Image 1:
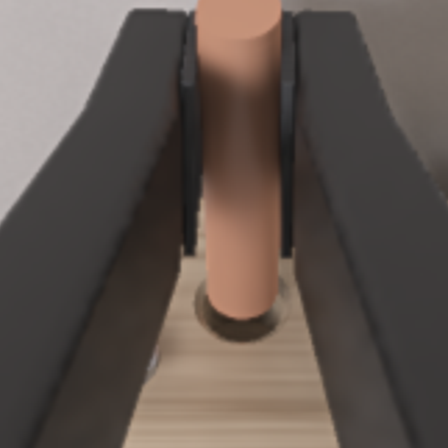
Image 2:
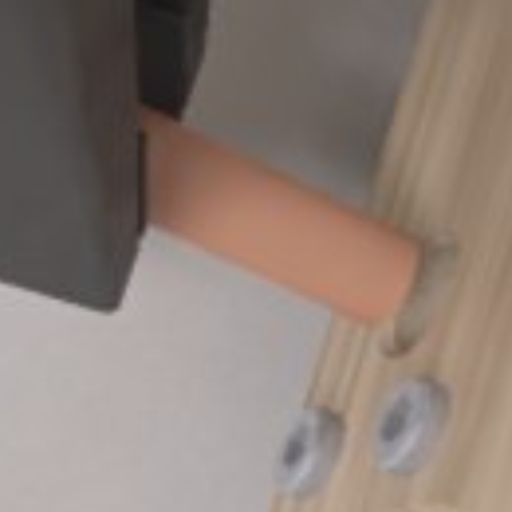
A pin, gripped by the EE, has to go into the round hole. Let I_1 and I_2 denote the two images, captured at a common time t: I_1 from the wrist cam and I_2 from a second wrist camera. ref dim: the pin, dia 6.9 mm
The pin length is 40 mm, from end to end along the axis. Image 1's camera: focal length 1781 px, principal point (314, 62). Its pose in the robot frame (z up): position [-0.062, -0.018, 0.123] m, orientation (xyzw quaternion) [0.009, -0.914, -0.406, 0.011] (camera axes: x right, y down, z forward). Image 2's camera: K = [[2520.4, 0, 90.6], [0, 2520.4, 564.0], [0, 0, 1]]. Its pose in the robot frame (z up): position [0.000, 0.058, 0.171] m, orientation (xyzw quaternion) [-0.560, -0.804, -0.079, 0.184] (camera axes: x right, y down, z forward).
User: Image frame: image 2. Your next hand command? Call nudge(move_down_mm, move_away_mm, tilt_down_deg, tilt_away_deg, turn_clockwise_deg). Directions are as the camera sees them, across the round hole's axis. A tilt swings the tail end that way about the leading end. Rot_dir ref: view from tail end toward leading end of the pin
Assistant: nudge(-0.1, -0.2, 0, 0, 0)
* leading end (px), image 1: (242, 288)
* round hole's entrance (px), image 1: (242, 302)
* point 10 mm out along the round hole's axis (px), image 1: (242, 242)
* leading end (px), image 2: (389, 281)
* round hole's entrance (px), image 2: (417, 293)
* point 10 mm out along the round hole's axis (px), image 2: (293, 234)
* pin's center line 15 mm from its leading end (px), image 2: (199, 191)
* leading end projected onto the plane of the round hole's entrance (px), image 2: (415, 293)
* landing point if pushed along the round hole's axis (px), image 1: (243, 301)
